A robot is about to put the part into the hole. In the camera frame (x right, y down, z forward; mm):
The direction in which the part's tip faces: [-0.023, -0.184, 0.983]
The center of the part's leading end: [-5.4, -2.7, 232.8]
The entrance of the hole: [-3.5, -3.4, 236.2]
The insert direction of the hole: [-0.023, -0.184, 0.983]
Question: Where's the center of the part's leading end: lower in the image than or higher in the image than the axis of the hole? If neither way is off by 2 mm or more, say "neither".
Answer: neither
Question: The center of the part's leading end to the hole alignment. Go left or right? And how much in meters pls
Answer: Right, 0.0020 m
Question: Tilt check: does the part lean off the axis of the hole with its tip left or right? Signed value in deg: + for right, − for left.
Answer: 0.0
